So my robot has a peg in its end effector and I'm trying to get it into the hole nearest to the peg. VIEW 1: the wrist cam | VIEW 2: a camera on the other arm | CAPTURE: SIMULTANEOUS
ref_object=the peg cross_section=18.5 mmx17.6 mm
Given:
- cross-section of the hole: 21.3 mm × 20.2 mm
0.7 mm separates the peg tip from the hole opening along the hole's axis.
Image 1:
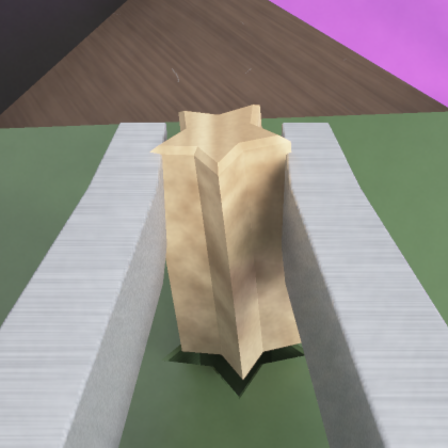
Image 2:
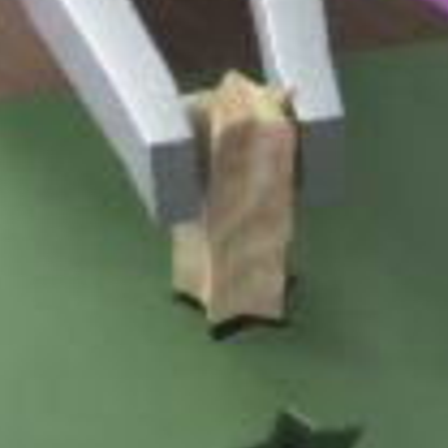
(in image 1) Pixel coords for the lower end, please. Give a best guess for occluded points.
(242, 336)
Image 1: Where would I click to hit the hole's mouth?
(235, 339)
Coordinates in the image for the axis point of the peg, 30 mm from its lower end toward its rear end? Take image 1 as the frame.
(223, 175)
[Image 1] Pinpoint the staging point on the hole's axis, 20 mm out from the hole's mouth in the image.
(232, 237)
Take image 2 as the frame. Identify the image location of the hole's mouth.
(241, 298)
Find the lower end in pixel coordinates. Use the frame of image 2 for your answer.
(234, 295)
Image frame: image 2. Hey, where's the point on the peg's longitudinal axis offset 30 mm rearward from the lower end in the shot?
(242, 139)
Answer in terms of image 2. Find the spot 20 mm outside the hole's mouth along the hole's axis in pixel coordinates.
(238, 198)
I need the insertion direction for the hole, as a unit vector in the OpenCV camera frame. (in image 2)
[-0.08, 0.77, 0.63]
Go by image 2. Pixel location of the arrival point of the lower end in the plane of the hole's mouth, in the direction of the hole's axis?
(234, 299)
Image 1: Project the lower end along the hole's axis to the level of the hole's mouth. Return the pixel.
(242, 340)
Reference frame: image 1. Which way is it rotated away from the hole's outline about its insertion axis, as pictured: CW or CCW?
CW
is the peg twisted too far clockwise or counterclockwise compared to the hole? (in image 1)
clockwise
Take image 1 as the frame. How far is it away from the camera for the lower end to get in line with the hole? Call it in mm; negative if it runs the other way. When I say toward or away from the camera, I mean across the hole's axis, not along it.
0
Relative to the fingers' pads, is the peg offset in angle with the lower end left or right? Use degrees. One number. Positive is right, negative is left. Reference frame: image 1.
6
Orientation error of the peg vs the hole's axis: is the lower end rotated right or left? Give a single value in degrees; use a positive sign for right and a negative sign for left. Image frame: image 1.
4
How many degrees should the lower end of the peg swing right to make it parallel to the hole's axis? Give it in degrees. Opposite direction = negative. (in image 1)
-4
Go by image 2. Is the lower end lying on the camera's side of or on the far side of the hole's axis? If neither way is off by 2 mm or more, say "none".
none
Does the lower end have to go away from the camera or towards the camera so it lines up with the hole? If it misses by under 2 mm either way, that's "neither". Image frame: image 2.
neither
